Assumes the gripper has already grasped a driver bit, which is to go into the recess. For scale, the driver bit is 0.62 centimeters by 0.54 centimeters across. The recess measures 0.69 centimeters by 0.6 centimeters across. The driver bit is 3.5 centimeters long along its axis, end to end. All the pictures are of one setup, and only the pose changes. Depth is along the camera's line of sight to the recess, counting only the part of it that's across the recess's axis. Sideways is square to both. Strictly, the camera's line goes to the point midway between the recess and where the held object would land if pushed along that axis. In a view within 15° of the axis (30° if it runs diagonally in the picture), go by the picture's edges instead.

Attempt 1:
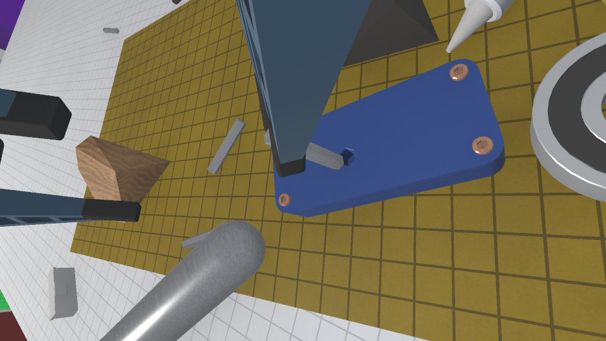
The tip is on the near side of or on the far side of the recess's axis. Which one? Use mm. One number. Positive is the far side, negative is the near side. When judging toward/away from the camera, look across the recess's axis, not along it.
0.6

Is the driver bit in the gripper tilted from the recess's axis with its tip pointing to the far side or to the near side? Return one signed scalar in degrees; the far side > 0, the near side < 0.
-4
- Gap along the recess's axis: 2.2 mm

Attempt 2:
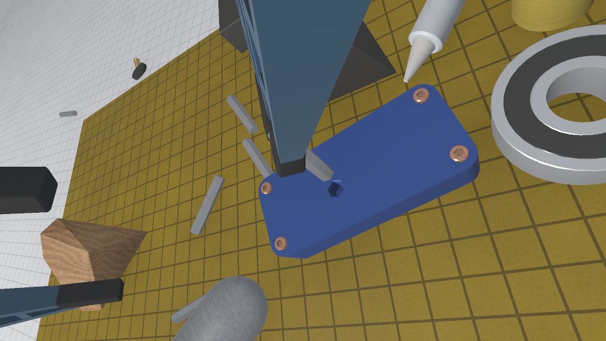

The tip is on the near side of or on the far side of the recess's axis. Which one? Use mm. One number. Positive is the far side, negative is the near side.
3.5
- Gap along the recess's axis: 5.1 mm

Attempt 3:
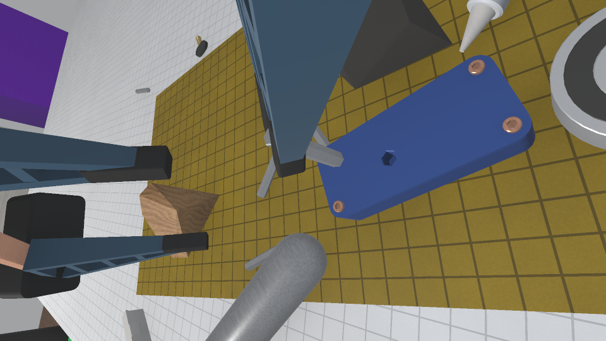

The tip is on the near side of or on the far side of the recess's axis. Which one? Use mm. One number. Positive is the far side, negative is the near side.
4.9

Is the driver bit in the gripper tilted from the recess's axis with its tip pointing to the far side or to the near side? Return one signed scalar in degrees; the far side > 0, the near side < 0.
1
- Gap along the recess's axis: 26.0 mm
